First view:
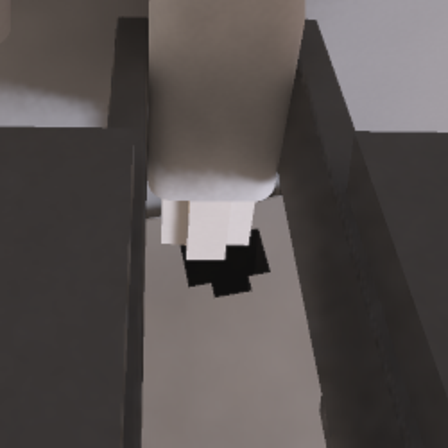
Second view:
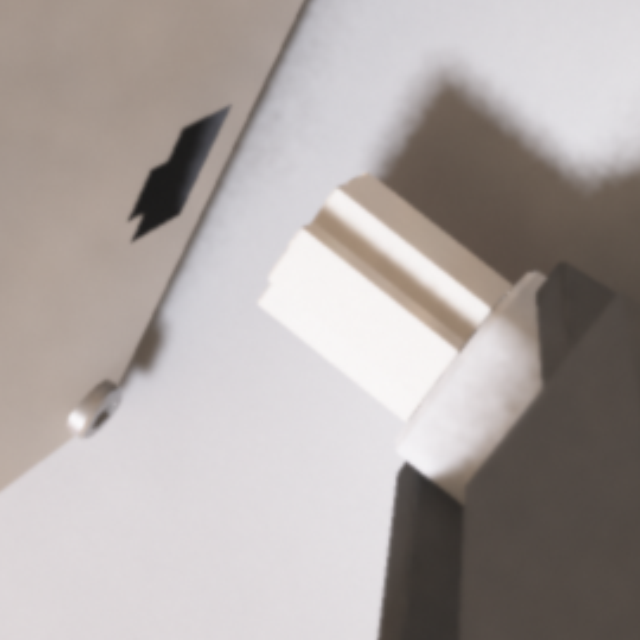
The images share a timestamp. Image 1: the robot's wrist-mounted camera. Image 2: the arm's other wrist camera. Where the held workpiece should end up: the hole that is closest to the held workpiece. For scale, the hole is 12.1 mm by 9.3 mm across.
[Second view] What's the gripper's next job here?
Swing the held workpiece's rear end 3° towards the camera, pivoting on its tip. Turn it 10° counterclockwise, as seen from its rear end. Shift the held workpiece 2.2 mm down in the image and 2.6 mm away from the camera. Then push it straight in.
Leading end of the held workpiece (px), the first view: (203, 223)
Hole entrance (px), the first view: (224, 256)
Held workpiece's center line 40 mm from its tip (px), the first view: (222, 18)
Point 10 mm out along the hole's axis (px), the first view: (225, 221)
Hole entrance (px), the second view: (181, 173)
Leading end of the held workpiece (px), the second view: (311, 235)
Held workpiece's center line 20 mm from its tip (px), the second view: (513, 395)
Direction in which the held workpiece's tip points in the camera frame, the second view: [-0.79, -0.61, 0.08]
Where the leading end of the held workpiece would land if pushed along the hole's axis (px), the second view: (189, 145)
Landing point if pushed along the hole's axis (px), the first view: (203, 266)
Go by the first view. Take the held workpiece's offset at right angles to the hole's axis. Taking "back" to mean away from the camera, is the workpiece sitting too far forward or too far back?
too far forward
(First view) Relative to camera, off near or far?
Near
